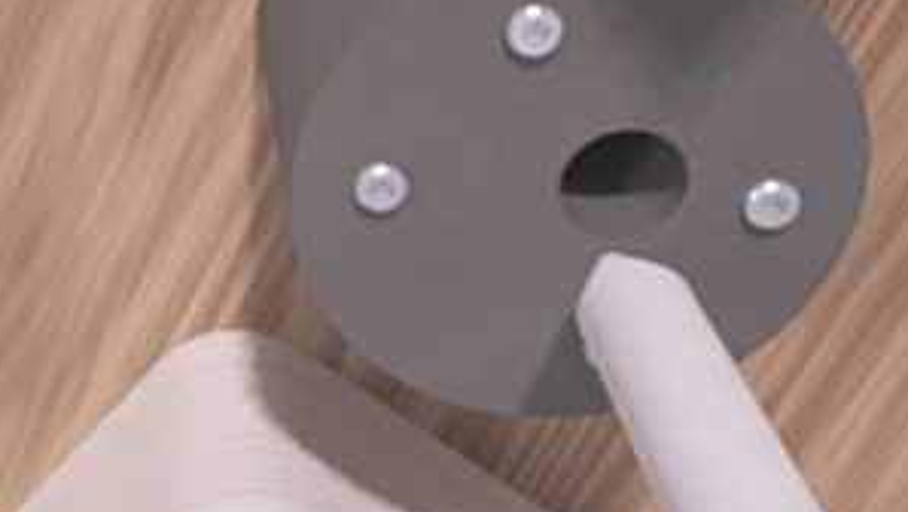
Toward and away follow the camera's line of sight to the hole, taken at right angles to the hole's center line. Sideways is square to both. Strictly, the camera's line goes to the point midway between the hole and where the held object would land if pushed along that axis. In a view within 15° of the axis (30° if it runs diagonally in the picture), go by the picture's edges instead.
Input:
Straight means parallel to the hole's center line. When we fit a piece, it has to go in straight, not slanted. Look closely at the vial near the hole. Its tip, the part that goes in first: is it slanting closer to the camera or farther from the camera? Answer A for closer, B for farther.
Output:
B
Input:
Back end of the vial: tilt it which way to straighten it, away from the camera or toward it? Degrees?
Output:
Away from the camera, 4°
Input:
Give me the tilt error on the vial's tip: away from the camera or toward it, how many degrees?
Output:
Away from the camera, 4°
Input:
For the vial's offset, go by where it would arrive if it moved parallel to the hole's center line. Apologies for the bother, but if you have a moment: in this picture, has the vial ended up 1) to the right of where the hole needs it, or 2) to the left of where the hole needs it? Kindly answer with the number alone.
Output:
2
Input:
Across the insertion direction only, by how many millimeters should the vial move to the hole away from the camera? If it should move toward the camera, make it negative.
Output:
-2 mm
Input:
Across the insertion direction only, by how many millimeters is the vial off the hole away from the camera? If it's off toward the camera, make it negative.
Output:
+2 mm
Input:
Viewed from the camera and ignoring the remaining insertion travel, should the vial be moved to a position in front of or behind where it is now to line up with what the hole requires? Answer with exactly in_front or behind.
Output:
in_front
